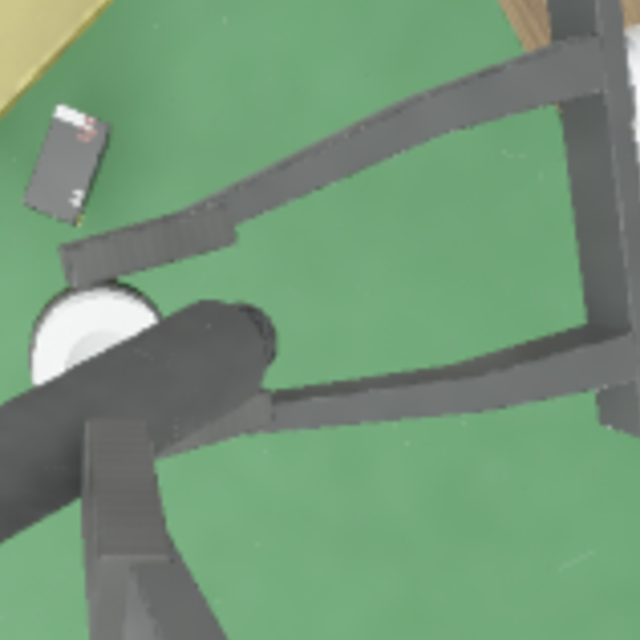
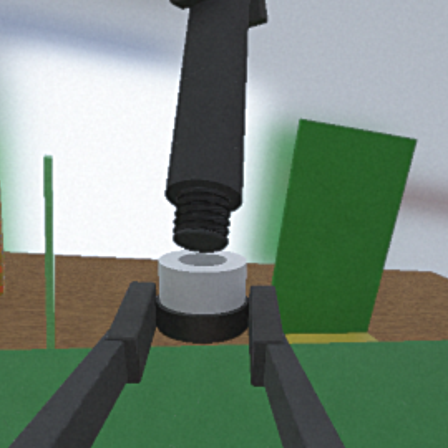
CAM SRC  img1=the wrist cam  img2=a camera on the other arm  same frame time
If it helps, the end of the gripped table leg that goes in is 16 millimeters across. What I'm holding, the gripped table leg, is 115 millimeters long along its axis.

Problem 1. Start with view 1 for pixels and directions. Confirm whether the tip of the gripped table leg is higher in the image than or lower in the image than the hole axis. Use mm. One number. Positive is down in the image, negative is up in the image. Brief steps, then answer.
Tip at [243, 340], hole at [104, 369]
Gap along the axis ≈ 12.2 mm
Pushed straight in, it lands at [233, 330]
Its miss has a component of 38.0 px up in the image
Scale that way ≈ 4.75 px/mm
Offset = 38.0 / 4.75 = 8.0 mm
So: -8.0

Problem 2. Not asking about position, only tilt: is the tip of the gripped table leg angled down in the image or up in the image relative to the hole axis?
Up

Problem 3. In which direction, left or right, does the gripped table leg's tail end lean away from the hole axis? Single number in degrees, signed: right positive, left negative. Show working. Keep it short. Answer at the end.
Tip at [243, 340]
50 mm back along its center line: [112, 412]
If it were straight, that would be at [294, 391]
The difference has a component of 174.0 px left
At about 6.26 px/mm, that's 174.0 / 6.26 = 27.8 mm
Its tail end leans asin(27.8 / 50) = 34° that way, so its tip points right
So: -34
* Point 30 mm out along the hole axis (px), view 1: [110, 399]
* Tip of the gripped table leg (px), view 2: [200, 243]
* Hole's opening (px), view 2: [202, 259]
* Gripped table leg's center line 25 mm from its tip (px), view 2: [207, 159]
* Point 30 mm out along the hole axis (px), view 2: [203, 166]
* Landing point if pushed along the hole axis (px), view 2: [200, 286]

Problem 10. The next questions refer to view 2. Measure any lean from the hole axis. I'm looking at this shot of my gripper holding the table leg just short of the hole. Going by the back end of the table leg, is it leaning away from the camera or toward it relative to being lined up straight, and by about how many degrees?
Away from the camera, 34°

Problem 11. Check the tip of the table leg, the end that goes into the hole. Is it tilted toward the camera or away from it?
Toward the camera
